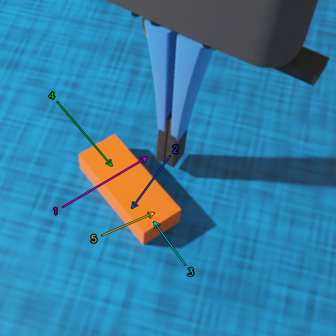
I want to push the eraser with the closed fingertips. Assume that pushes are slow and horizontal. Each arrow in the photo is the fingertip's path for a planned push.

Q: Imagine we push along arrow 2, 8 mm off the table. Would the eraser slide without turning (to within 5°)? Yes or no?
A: No

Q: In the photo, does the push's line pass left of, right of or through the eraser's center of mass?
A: Right of it

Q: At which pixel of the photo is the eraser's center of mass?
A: (128, 187)
